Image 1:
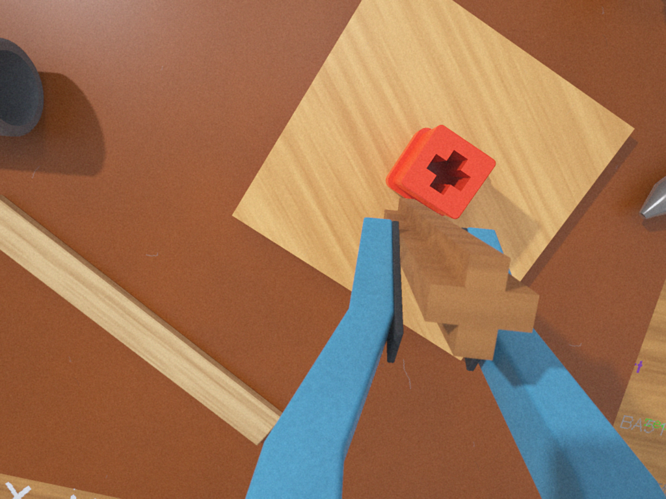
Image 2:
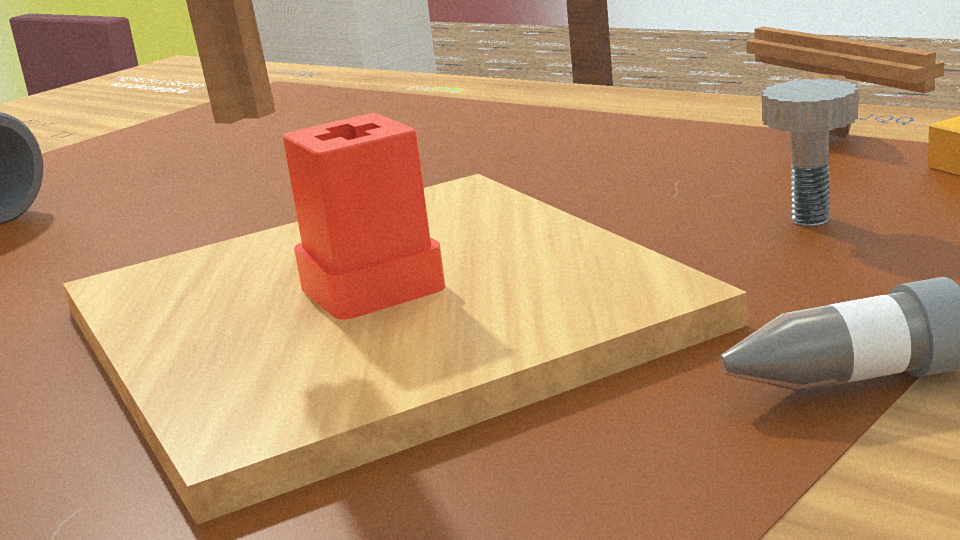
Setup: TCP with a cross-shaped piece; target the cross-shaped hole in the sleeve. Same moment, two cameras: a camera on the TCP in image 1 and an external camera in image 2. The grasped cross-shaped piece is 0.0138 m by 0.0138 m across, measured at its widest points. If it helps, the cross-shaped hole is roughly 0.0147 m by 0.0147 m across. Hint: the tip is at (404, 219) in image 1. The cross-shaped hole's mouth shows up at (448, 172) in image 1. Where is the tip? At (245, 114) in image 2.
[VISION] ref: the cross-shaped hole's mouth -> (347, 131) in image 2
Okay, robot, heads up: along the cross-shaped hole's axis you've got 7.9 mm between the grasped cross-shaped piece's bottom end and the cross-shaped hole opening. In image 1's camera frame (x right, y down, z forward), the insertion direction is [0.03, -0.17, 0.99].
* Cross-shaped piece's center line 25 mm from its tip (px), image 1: (414, 230)
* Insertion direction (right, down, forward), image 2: [0.11, 0.92, 0.37]
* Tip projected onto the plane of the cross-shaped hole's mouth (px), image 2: (251, 148)
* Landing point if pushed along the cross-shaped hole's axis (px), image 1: (401, 216)
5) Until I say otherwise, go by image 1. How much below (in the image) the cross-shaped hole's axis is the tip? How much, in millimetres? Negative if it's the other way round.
15.3
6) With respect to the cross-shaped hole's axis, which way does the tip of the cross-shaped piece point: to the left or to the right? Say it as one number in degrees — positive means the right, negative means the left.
1
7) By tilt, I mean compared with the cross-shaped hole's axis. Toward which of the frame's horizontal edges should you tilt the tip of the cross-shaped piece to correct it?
Toward the bottom edge
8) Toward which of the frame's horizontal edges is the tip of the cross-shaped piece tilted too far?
Toward the top edge
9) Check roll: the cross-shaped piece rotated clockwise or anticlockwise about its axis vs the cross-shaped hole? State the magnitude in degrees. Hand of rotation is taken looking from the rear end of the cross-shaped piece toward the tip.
27 degrees anticlockwise
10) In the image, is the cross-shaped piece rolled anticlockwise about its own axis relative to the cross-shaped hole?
Yes
